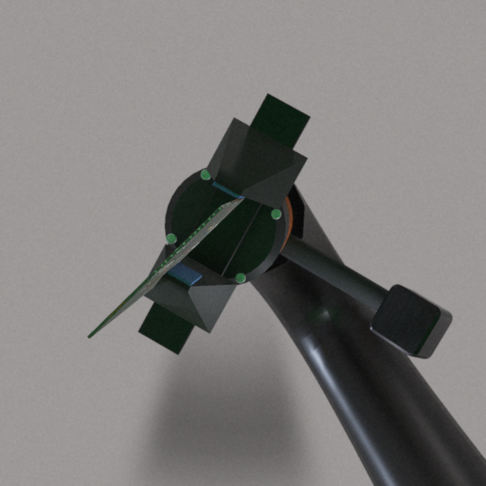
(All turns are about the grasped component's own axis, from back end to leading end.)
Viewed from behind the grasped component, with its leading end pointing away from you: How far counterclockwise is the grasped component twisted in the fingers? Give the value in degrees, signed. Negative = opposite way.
16.8
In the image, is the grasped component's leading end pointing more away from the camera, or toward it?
Toward
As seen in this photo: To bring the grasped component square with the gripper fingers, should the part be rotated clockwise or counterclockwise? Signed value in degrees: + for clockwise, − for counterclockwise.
-16.8
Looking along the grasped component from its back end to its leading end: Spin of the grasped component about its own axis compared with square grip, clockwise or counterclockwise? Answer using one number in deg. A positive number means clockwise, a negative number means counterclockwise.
-16.8
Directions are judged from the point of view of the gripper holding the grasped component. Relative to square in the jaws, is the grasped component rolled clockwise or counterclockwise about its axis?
Counterclockwise
